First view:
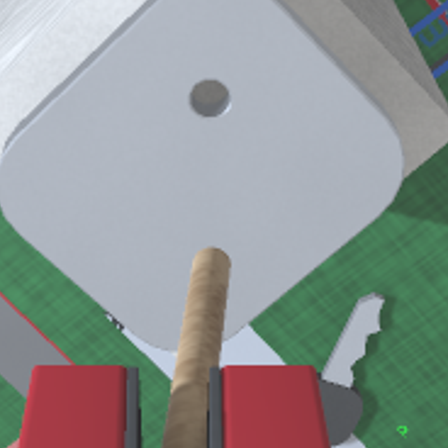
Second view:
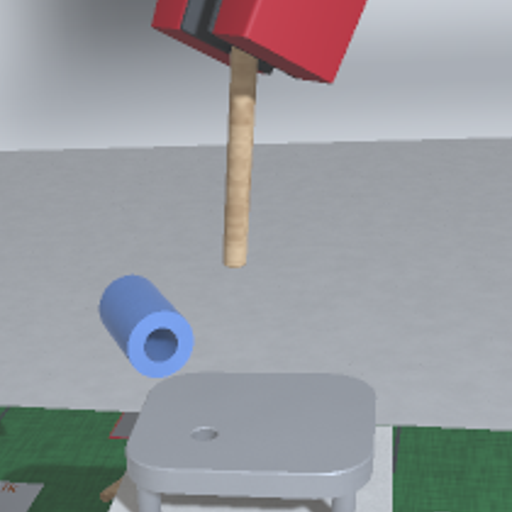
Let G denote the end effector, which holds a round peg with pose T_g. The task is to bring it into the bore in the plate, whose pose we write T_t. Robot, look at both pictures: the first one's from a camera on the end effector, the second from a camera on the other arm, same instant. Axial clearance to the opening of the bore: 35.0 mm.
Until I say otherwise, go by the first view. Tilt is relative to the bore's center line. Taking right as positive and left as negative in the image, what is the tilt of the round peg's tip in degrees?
5°

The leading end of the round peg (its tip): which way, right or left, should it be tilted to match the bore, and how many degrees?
Left, 5°

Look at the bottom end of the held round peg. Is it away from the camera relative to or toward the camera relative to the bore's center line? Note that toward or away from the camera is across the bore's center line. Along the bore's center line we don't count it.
Away

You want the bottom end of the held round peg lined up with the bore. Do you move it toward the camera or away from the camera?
Toward

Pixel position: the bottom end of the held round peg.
(212, 262)

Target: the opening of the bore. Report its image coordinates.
(210, 99)

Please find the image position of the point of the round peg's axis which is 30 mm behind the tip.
(192, 395)

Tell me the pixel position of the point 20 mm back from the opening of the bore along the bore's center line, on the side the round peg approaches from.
(214, 152)

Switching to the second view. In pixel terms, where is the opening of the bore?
(204, 433)

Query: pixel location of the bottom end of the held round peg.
(234, 263)

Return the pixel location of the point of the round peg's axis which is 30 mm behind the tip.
(242, 100)

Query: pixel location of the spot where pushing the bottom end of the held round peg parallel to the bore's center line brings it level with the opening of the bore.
(237, 421)

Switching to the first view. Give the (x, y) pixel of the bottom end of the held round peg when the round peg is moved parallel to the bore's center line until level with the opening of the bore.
(206, 154)
